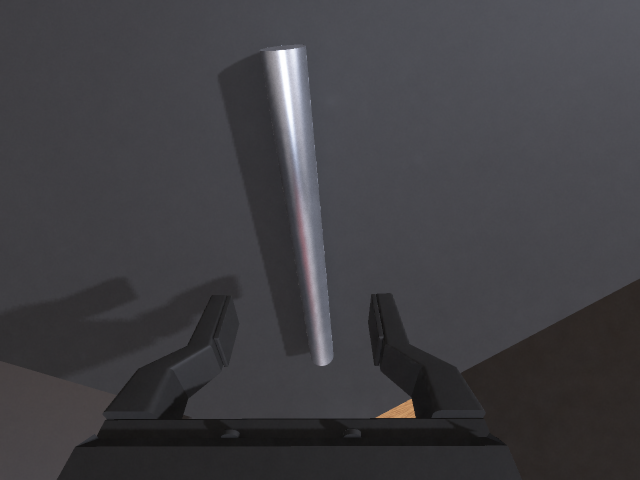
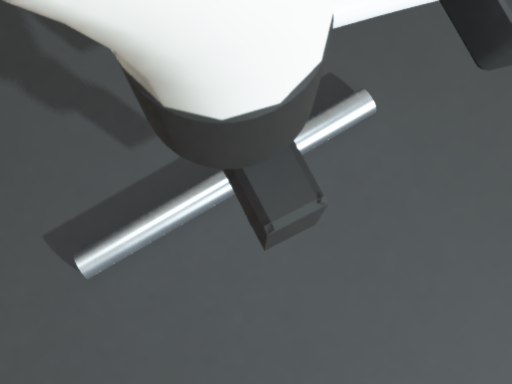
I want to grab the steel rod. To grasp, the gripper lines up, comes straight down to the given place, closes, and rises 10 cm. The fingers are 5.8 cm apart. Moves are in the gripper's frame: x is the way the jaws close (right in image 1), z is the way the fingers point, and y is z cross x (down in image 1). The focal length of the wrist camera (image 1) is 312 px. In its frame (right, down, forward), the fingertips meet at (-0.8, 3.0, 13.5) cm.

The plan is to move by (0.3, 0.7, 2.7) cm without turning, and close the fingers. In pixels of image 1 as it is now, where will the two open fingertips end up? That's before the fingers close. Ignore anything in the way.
(254, 278) and (367, 277)

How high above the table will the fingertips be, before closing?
2.8 cm

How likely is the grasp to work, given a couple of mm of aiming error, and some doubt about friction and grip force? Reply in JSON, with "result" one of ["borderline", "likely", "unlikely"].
{"result": "unlikely"}

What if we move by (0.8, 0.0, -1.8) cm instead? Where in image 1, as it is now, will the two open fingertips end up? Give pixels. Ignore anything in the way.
(246, 345) and (395, 344)

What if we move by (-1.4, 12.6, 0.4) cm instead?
(250, 426) and (334, 425)

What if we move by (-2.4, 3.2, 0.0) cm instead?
(199, 352) and (316, 351)

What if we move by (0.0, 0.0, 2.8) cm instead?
(248, 266) and (362, 265)

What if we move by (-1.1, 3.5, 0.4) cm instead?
(229, 350) and (342, 349)

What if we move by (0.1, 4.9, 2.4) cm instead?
(262, 333) and (360, 333)
